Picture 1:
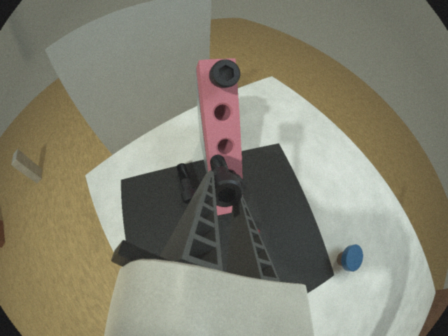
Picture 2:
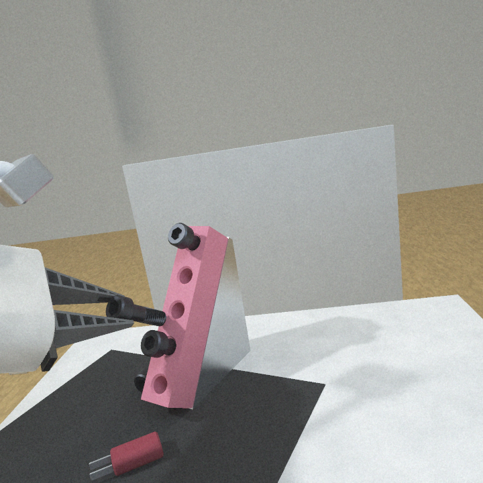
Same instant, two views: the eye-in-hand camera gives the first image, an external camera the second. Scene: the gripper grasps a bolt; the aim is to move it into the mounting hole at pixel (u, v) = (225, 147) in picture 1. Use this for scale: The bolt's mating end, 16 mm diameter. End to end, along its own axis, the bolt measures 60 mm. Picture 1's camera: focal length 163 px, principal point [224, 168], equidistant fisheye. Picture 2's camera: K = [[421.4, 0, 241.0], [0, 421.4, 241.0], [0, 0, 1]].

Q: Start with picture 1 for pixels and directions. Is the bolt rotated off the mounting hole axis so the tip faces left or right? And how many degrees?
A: Right, 4 degrees
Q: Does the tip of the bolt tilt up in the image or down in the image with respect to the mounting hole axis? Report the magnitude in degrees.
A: Up, 2 degrees
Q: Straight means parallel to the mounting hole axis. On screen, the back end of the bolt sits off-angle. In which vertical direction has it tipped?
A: Down
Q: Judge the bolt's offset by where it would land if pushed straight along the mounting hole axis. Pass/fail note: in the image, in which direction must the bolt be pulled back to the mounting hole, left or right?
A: Right
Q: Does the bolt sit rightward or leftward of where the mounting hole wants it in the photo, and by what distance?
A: Leftward, 10.6 mm
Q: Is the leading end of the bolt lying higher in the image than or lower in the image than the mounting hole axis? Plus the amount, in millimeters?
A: Lower, 12.3 mm
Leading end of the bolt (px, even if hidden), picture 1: [217, 161]
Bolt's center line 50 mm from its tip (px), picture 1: [224, 187]
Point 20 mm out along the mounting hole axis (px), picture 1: [230, 153]
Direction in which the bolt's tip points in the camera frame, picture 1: [-0.15, -0.45, 0.88]
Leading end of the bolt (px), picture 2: [161, 318]
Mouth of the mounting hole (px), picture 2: [176, 310]
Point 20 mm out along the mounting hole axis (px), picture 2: [163, 306]
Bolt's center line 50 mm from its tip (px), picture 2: [122, 310]
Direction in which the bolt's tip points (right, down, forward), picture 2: [0.57, 0.30, 0.77]
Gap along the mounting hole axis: 6.7 mm
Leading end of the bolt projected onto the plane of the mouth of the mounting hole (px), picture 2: [165, 320]
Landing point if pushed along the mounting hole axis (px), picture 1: [216, 158]
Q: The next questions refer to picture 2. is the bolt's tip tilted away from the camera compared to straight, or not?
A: no
